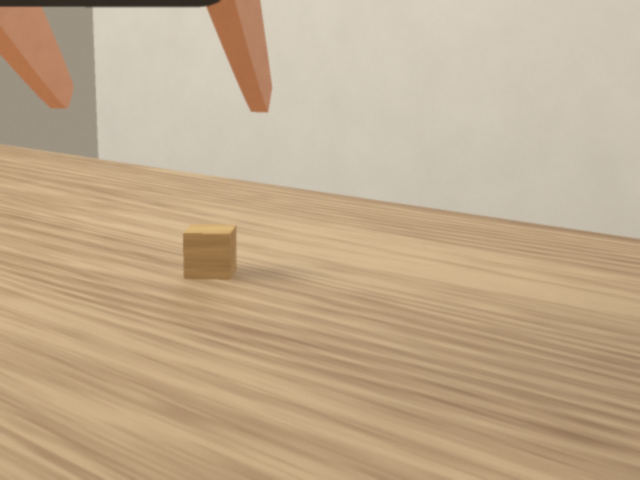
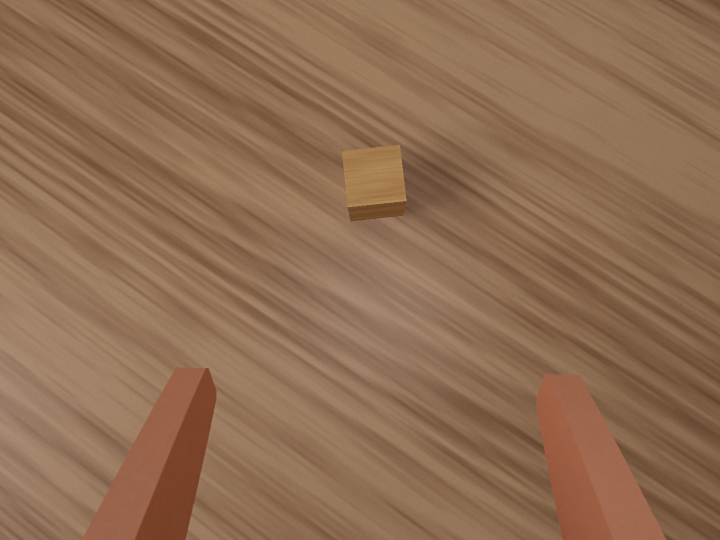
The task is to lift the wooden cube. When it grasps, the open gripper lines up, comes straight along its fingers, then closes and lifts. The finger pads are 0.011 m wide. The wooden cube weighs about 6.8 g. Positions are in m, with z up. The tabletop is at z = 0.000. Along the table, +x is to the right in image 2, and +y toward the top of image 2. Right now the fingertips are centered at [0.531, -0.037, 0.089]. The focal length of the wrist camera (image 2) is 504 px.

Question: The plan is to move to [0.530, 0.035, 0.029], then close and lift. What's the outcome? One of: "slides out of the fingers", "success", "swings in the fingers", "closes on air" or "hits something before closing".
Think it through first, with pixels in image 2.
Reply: Open fingertips: [269, 170] and [475, 171]
Their height above the table: 0.029 m
Way in: clear.
Between the pads: nothing. They close 0.004 m to the side of it.
Answer: closes on air

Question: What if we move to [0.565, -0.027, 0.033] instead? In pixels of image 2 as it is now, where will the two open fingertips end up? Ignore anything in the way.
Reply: [364, 339] and [588, 342]

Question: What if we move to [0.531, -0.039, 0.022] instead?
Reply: [270, 372] and [480, 376]
